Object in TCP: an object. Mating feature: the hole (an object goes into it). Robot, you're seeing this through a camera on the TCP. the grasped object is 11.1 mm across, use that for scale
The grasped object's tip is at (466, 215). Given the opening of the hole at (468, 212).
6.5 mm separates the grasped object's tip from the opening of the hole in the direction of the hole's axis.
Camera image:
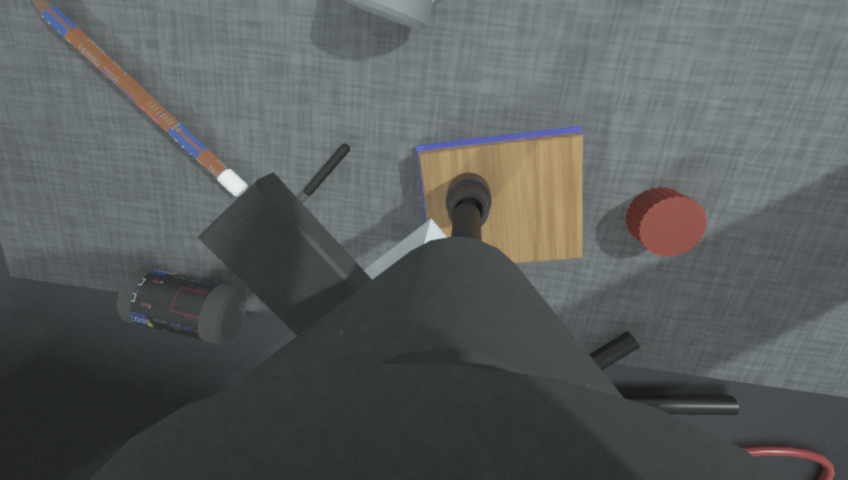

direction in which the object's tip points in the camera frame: [0.10, -0.36, 0.93]
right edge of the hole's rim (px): (482, 212)
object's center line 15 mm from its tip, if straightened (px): (466, 227)
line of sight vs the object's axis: 17°
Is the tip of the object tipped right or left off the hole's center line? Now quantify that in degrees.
0°
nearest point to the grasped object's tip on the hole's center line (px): (468, 216)
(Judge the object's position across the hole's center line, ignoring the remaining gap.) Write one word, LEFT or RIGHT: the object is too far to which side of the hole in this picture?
LEFT
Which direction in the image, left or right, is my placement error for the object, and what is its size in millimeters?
Left, 1 mm
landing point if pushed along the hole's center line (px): (466, 211)
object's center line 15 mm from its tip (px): (466, 227)
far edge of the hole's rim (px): (468, 225)
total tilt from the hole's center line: 0°
